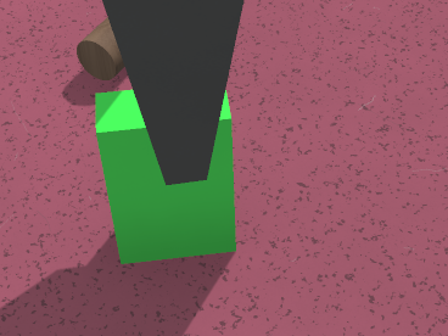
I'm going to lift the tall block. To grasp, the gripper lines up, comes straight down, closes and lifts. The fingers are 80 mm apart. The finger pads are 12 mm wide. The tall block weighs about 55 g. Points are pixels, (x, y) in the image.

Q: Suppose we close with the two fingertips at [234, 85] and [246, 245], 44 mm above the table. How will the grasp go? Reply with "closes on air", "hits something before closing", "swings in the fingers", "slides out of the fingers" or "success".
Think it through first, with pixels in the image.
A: Way in: clear.
The fingers overlap it by 25 mm from their tips.
Width at the pads: 19 mm
Once gripped, the pads press on it head-on.
Weight: about 55 g
Center of mass: [169, 177], 22 mm horizontally from the middle of where it's gripped
The pads can hold that.
Answer: success
